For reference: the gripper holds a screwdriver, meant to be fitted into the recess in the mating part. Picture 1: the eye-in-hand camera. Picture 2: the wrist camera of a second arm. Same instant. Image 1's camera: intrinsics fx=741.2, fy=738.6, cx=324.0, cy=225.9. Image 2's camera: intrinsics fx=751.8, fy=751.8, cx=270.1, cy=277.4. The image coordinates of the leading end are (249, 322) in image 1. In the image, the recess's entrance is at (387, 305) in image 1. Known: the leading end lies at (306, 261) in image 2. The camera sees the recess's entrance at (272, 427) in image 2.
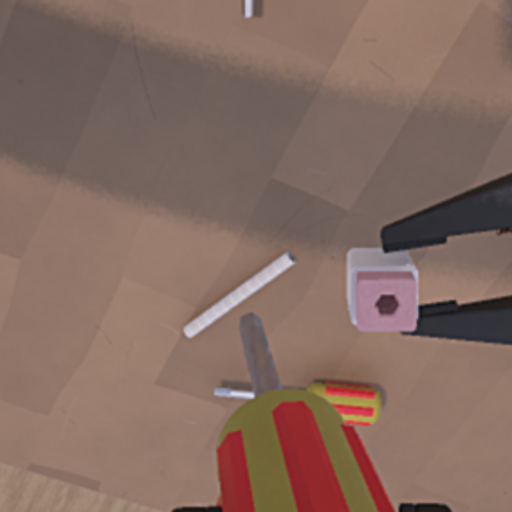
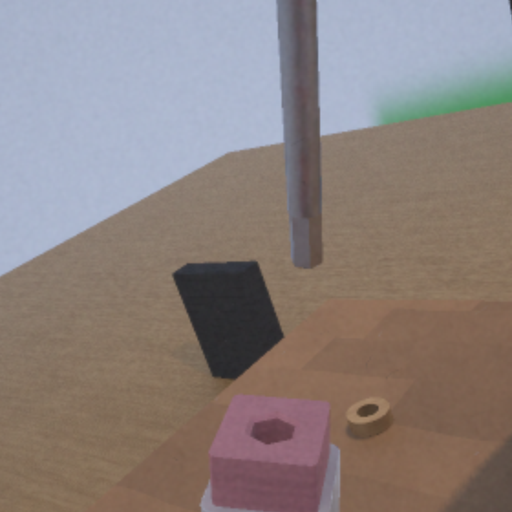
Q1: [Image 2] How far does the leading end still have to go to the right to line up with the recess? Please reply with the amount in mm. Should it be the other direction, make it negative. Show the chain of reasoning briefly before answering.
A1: Leading end at (306, 261), recess at (272, 427)
Gap along the axis ≈ 10.5 mm
Pushed straight in, it lands at (307, 316)
Its miss has a component of 35.5 px to the right
Scale that way ≈ 6.35 px/mm
Offset = 35.5 / 6.35 = 5.6 mm
Answer: -5.6
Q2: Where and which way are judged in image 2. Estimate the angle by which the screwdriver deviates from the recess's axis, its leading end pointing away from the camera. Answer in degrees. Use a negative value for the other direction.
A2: 10
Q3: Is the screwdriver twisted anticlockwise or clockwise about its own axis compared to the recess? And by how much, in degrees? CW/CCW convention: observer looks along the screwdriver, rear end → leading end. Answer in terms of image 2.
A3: 20° anticlockwise
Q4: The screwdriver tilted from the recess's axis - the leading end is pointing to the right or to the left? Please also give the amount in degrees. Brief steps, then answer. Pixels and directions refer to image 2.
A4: Leading end at (306, 261)
30 mm back along its center line: (300, 93)
If it were straight, that would be at (306, 85)
The difference has a component of 6.6 px to the left
At about 6.45 px/mm, that's 6.6 / 6.45 = 1.0 mm
Its rear end leans asin(1.0 / 30) = 2° that way, so its leading end points to the right
Answer: 2° right
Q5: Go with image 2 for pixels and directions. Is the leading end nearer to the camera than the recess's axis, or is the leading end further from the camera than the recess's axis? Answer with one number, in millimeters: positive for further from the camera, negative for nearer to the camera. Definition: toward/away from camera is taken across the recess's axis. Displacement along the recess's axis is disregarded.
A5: 34.8
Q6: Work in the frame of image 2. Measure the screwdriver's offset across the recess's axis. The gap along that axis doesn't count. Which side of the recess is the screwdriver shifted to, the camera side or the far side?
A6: The far side, 34.8 mm.
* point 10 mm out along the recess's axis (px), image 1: (391, 318)
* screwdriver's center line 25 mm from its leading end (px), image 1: (260, 362)
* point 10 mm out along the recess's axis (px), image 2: (270, 362)
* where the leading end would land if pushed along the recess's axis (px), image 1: (252, 308)
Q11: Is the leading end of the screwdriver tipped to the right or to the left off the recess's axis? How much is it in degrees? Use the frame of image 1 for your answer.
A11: 10° left
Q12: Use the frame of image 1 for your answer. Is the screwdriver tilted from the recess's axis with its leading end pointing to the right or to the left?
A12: left
